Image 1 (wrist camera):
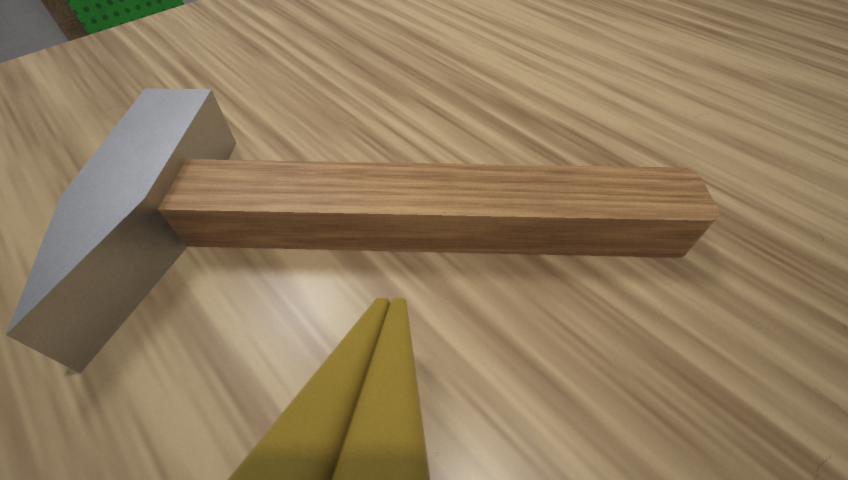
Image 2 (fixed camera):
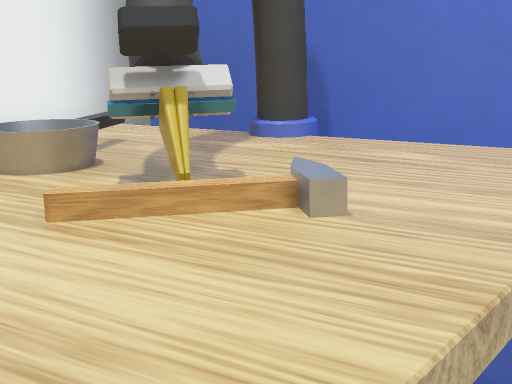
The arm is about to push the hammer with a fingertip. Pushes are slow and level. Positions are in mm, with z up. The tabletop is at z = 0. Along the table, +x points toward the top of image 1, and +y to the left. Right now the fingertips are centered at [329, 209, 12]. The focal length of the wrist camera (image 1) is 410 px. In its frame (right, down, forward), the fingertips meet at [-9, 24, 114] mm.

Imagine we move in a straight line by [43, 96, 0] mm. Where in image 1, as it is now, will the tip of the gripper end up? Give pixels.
[118, 213]

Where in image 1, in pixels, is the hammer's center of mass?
[178, 190]

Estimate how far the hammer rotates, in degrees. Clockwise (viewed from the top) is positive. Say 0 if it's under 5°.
20
